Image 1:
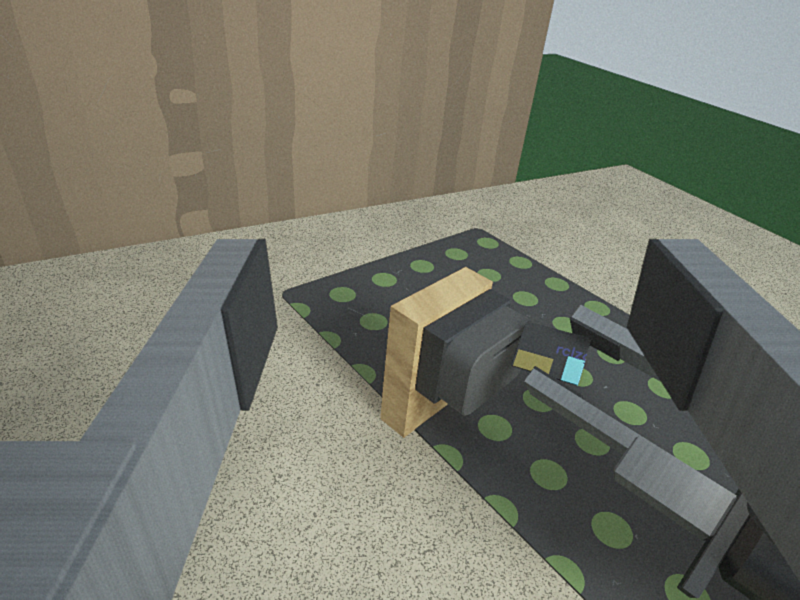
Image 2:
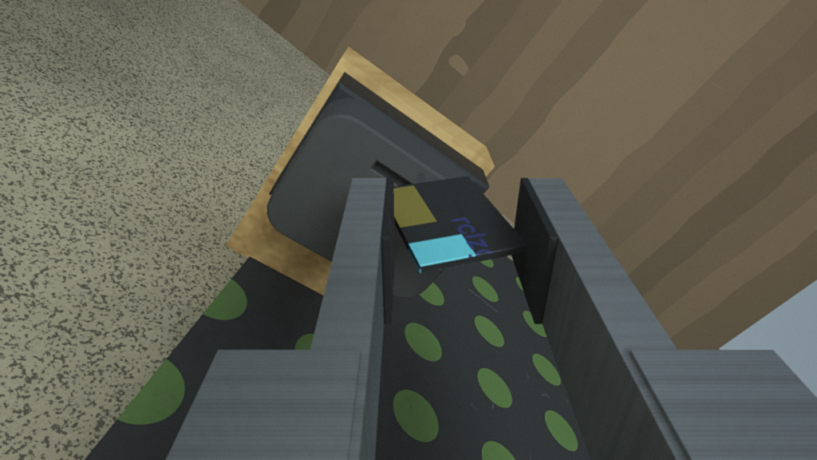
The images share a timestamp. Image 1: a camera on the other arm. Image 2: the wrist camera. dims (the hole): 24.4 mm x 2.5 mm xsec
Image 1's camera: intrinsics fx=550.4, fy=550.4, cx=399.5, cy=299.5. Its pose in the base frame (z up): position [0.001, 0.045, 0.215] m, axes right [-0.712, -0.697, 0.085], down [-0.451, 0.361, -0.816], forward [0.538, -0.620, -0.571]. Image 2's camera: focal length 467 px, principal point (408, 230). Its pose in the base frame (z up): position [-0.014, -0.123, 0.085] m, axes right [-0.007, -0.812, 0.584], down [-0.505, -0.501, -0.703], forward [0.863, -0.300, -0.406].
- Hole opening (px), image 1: (508, 346)
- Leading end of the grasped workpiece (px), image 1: (518, 343)
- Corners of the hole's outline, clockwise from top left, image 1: (494, 354), (522, 334), (521, 338), (493, 358)
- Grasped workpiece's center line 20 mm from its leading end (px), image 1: (559, 354)
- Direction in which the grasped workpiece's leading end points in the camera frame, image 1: [-0.89, -0.24, 0.40]
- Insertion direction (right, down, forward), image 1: [-0.71, -0.45, 0.54]
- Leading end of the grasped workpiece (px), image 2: (424, 185)
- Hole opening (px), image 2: (411, 189)
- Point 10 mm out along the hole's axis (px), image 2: (412, 206)
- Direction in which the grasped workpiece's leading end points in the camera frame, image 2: [-0.30, -0.55, 0.78]
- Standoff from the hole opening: 4.9 mm
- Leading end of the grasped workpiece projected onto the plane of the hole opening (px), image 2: (424, 177)
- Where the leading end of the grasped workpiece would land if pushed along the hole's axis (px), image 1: (510, 338)
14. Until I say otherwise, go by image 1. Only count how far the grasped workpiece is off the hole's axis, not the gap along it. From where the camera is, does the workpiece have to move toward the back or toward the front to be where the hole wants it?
back
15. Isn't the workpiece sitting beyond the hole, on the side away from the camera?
No
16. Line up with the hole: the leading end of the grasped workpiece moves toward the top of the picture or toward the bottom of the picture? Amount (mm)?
Down, 4.1 mm
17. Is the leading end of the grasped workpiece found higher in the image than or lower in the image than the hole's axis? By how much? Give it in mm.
Higher, 4.1 mm
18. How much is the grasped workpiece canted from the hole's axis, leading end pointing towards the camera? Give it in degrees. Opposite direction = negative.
9
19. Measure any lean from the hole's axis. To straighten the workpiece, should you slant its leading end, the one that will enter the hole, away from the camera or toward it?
away
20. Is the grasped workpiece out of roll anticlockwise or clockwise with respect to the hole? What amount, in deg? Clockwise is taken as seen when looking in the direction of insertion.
Anticlockwise, 36°
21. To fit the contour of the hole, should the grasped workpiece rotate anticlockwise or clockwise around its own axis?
Clockwise
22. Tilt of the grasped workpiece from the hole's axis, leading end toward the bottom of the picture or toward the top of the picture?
Down
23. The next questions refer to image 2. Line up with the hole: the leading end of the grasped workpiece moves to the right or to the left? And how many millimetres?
Left, 3.5 mm
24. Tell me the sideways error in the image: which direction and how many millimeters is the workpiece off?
Right, 3.5 mm
